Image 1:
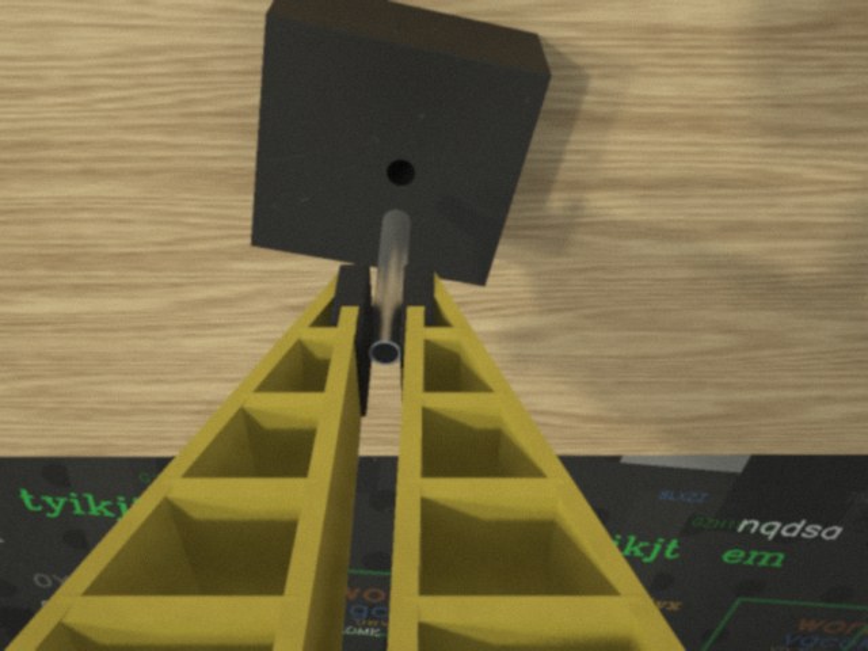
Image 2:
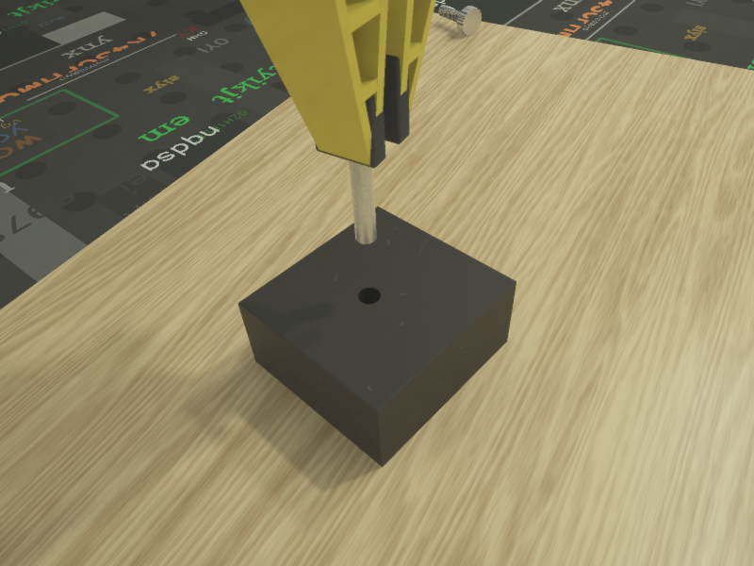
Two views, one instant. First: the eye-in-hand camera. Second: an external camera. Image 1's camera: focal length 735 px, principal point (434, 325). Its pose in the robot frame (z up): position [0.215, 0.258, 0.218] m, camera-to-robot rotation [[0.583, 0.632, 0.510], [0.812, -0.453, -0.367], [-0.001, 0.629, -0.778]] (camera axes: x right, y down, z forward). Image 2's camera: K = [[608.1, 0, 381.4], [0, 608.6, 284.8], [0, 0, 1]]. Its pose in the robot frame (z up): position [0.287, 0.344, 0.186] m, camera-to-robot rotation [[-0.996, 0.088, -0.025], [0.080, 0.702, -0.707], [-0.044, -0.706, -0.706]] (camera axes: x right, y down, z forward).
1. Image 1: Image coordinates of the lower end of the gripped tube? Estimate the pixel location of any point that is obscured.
(396, 221)
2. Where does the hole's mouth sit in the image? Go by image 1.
(400, 172)
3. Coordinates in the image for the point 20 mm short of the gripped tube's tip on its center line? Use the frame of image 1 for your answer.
(392, 267)
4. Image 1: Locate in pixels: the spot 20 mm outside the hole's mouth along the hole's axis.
(398, 209)
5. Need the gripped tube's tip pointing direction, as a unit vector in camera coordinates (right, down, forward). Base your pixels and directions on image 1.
[0.01, -0.63, 0.78]
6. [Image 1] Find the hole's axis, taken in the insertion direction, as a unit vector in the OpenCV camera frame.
[0.00, -0.63, 0.78]
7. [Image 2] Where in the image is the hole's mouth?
(369, 295)
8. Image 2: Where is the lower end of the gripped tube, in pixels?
(366, 237)
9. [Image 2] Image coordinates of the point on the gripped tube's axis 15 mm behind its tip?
(363, 199)
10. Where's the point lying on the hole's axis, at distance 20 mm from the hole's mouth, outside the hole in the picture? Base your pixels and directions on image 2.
(365, 253)
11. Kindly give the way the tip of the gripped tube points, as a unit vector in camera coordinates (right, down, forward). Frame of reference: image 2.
[0.04, 0.71, 0.71]
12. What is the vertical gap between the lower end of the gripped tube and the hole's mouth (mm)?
27.1
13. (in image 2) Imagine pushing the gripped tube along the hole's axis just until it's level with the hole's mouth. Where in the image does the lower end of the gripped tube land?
(370, 296)
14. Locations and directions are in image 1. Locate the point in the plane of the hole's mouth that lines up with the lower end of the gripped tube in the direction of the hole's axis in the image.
(400, 170)
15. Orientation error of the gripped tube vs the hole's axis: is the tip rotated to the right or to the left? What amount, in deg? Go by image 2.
0.3° left
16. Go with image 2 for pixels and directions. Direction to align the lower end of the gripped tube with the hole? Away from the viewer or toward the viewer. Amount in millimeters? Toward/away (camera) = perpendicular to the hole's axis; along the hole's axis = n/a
0.3 mm away
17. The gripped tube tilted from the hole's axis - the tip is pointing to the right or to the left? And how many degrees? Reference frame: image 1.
0.3° right
